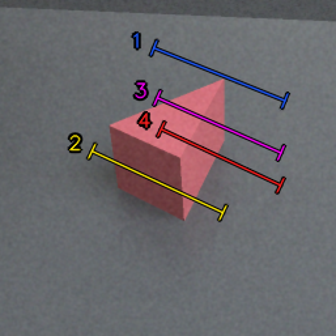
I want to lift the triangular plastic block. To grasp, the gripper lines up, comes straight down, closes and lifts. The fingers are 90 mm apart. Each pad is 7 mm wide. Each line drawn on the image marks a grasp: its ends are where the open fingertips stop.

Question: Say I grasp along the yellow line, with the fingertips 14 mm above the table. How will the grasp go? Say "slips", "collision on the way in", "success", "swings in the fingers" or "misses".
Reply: success
